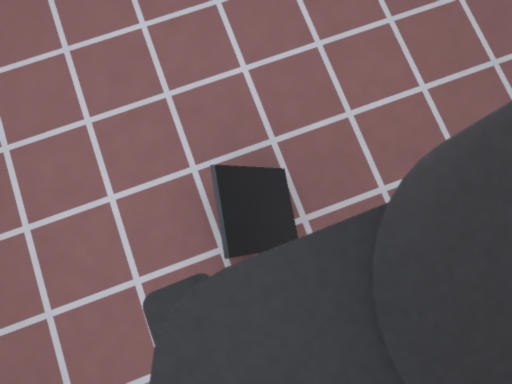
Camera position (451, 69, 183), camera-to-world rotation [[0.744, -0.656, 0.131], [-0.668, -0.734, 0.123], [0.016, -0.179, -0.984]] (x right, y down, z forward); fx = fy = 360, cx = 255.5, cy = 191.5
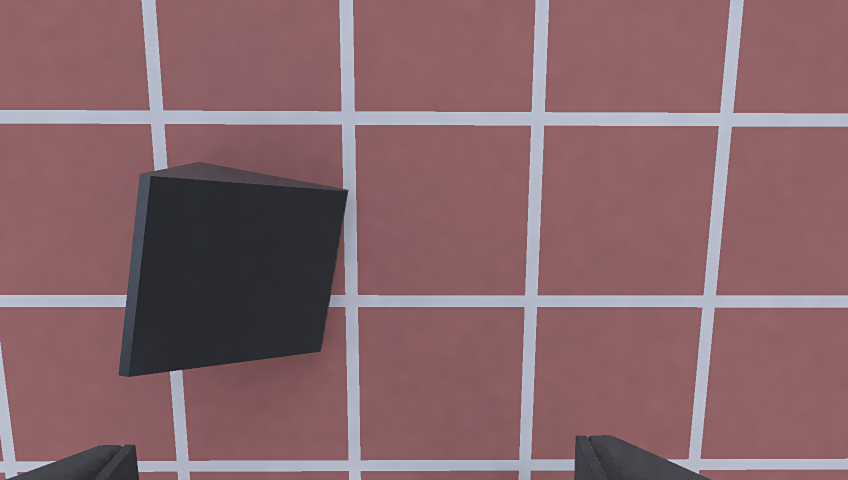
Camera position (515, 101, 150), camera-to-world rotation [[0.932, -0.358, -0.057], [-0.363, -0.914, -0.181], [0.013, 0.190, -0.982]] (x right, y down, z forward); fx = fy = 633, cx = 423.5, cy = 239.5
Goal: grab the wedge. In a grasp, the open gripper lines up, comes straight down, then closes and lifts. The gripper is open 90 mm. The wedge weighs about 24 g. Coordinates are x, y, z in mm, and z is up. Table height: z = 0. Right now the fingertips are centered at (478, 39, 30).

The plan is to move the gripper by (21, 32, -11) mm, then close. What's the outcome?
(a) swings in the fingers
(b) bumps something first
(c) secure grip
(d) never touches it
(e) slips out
b
